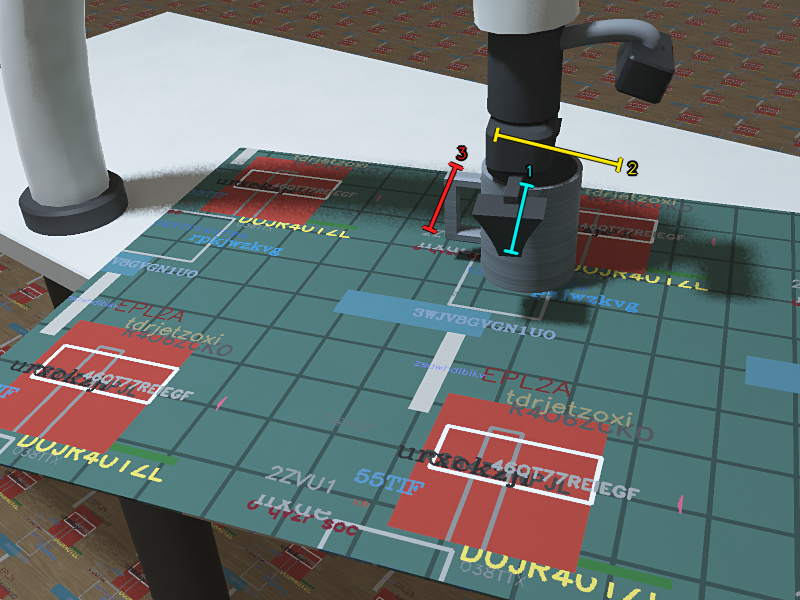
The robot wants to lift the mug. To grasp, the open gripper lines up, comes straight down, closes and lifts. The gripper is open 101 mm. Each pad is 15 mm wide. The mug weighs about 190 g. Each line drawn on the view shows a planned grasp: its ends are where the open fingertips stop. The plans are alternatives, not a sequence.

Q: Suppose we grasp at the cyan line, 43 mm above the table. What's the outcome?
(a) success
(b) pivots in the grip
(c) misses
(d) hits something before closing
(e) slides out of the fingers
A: a

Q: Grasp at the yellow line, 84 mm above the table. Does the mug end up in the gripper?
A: No.

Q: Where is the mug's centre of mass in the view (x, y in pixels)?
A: (520, 224)
